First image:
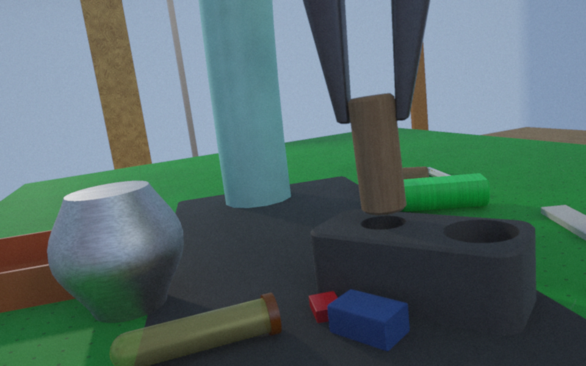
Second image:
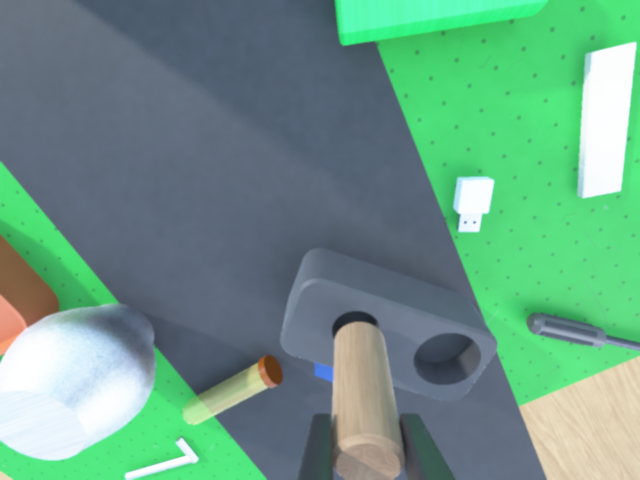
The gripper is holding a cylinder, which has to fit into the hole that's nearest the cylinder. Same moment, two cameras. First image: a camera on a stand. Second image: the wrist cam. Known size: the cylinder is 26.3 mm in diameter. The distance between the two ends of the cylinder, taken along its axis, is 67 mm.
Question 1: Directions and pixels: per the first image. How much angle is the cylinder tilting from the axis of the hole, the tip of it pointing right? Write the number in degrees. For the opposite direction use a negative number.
2
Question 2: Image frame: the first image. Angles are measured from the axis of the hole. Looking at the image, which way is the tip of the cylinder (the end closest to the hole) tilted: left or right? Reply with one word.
right
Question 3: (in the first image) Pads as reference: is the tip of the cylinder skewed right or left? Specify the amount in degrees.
right, 4°
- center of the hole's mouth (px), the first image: (383, 222)
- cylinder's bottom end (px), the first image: (384, 209)
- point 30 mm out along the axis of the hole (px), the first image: (379, 173)
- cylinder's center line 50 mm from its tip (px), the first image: (374, 126)
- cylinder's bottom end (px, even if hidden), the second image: (359, 340)
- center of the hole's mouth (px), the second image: (355, 331)
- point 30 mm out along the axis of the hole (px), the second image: (360, 371)
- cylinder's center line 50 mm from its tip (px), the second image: (365, 422)
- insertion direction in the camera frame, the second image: [0.03, -0.38, 0.92]
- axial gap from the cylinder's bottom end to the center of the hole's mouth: 7.8 mm
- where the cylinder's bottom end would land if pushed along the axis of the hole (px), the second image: (358, 330)
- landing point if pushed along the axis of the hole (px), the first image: (385, 222)
